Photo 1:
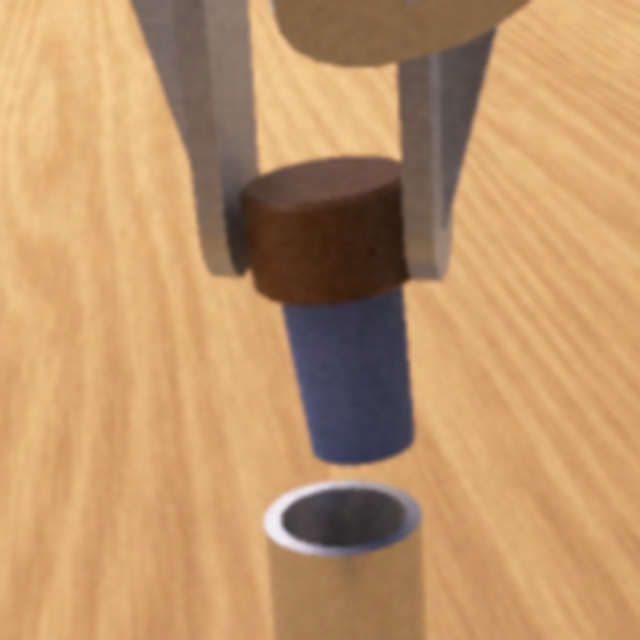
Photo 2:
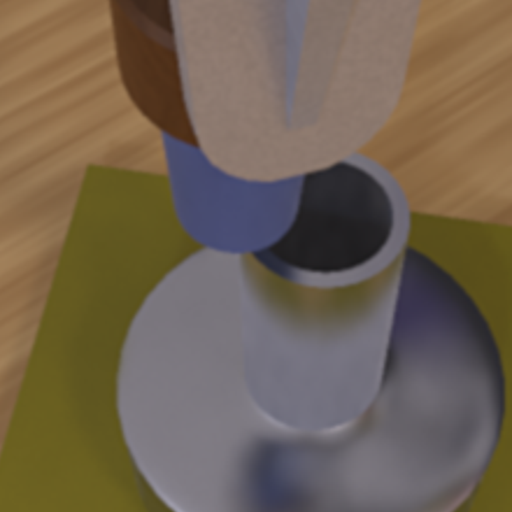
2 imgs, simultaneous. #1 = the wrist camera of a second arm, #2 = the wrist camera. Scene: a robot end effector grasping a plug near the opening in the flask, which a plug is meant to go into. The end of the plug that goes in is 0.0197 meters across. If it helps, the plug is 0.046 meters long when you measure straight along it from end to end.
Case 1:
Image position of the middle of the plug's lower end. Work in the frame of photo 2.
(236, 199)
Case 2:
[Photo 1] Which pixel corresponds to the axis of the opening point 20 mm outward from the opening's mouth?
(336, 401)
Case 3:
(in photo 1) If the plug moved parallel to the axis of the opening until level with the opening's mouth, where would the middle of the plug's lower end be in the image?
(365, 480)
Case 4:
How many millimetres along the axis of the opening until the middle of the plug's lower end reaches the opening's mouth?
6.9 mm
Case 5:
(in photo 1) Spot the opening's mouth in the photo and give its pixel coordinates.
(343, 516)
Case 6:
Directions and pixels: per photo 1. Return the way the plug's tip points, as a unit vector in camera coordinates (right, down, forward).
[0.14, 0.94, 0.32]
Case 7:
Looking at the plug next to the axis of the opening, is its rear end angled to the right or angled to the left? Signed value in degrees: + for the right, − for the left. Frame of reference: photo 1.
-5
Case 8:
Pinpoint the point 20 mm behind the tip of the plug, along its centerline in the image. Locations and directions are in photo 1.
(347, 330)
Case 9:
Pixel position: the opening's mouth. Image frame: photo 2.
(323, 214)
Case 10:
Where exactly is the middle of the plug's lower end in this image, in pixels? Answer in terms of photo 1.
(363, 442)
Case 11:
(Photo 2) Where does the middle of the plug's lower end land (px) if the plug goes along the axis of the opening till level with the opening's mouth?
(237, 229)
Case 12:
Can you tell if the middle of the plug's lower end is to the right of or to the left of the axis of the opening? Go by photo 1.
Right
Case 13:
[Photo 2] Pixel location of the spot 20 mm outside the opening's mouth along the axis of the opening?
(330, 120)
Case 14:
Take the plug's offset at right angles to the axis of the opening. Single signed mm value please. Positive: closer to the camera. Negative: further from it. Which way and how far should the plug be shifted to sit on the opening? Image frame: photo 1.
12.3
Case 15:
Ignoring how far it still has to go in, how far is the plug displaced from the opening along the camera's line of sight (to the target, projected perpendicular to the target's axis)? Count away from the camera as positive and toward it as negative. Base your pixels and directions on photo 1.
+12.3 mm
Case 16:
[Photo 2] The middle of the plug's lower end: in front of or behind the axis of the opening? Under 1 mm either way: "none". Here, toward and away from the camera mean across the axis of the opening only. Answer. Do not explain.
In front
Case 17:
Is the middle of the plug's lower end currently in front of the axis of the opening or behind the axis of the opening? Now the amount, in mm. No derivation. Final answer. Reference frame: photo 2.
2.9 mm in front
